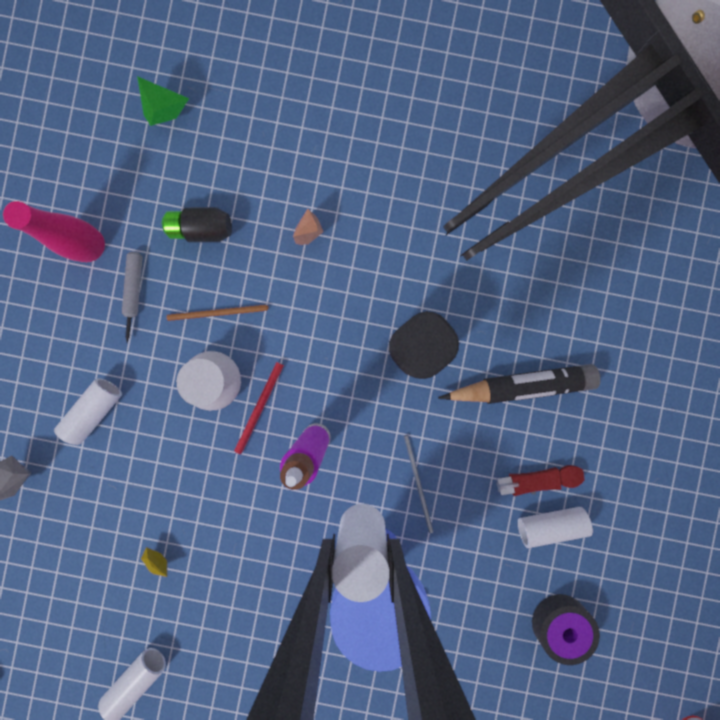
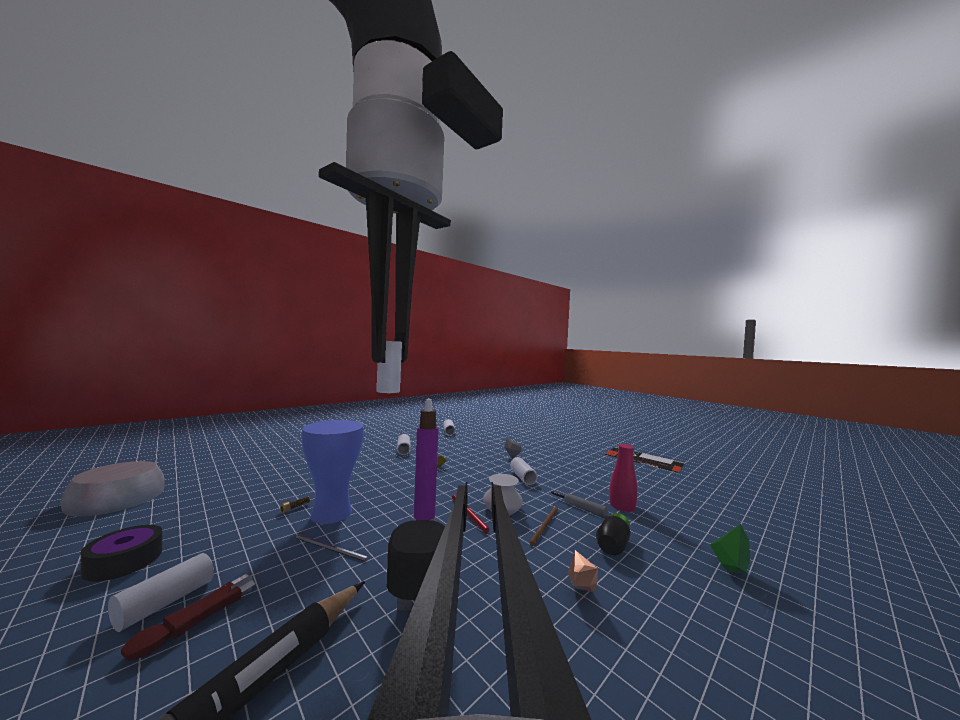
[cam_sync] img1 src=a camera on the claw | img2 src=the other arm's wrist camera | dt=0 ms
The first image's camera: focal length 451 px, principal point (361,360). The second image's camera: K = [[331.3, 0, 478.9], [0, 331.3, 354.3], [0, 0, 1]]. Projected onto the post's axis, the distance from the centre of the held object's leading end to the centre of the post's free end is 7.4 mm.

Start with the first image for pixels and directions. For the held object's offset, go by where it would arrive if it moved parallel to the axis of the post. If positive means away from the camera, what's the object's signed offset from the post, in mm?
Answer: +8.4 mm

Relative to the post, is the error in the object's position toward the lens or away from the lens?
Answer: Away from the lens

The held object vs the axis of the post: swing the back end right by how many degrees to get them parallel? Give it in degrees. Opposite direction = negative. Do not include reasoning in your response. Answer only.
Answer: +1
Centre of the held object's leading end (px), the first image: (362,525)
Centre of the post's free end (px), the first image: (290,481)
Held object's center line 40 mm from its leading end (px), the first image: (360,572)
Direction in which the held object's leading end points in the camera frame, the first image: [0.02, -0.01, 1.00]
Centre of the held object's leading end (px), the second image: (388,391)
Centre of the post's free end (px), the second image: (428,399)
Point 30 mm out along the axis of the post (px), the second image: (430,364)
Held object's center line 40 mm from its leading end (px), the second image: (390,341)
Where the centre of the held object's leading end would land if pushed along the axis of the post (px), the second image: (387,400)
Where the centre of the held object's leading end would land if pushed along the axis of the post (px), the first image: (362,519)
